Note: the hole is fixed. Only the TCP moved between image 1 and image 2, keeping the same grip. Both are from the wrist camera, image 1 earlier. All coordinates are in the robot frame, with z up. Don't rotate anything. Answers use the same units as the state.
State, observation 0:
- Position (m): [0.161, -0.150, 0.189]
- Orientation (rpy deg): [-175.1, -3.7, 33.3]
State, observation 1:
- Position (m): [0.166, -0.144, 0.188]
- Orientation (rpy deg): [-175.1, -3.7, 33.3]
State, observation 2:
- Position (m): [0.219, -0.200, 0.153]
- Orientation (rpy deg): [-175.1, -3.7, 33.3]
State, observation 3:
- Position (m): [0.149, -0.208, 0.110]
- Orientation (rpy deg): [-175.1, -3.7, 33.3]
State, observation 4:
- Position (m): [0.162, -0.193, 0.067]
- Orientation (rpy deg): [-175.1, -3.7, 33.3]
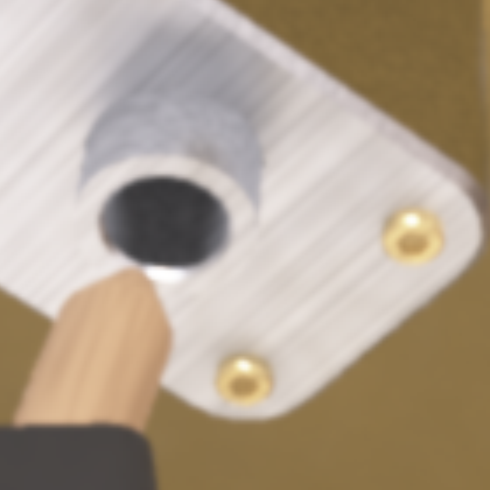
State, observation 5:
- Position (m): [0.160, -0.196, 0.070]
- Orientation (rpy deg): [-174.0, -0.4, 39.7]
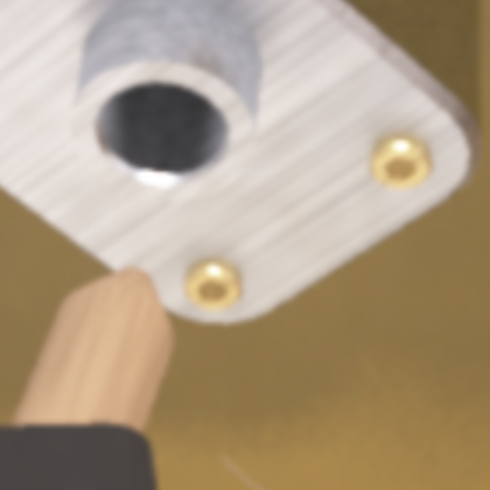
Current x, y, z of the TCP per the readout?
[0.160, -0.196, 0.070]
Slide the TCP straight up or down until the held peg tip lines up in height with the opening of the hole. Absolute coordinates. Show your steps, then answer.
Now at [0.160, -0.196, 0.070]
Move by [0.000, 0.000, -0.014]
x: 0.160 + 0.000 = 0.160
y: -0.196 + 0.000 = -0.196
z: 0.070 - 0.014 = 0.056
So: [0.160, -0.196, 0.056]
